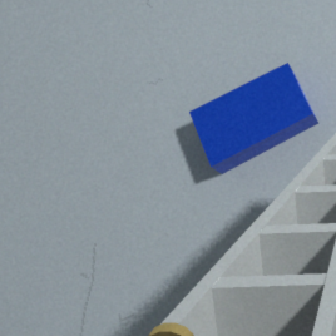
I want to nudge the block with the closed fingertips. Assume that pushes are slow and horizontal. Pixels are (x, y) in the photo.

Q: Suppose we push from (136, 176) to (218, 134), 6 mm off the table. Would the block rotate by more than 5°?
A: No.

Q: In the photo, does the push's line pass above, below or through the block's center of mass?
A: Through it

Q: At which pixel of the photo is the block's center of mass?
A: (255, 117)
